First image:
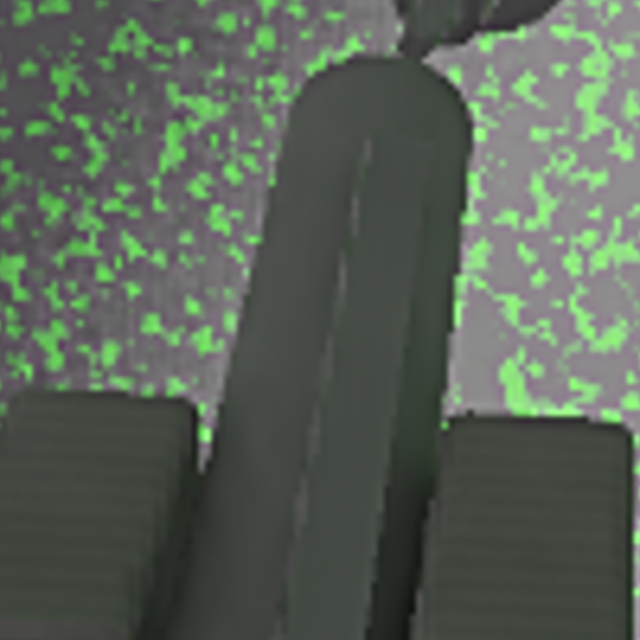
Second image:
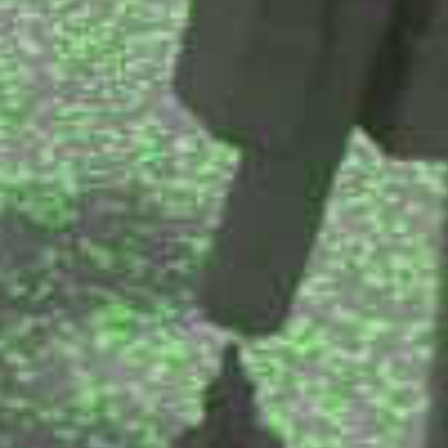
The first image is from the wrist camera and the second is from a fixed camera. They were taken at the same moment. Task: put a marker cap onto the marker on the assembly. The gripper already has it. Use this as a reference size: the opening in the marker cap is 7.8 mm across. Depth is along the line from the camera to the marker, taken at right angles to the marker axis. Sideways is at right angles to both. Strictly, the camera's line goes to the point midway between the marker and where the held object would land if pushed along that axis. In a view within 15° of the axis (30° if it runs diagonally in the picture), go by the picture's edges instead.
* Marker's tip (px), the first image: (413, 48)
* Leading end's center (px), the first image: (380, 128)
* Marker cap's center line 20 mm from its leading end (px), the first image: (333, 402)
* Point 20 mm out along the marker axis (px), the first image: (290, 253)
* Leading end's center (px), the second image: (239, 314)
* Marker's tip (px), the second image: (231, 346)
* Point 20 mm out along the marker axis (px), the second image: (237, 192)
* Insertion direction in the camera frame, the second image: [0.01, 0.85, 0.53]
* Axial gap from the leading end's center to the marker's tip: 5.4 mm
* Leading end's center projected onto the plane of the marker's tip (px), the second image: (237, 355)
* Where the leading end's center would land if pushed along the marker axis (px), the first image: (409, 78)

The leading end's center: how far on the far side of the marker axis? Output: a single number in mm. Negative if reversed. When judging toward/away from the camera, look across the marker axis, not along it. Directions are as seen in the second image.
-2.0

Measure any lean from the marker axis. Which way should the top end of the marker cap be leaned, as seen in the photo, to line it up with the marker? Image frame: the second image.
Left
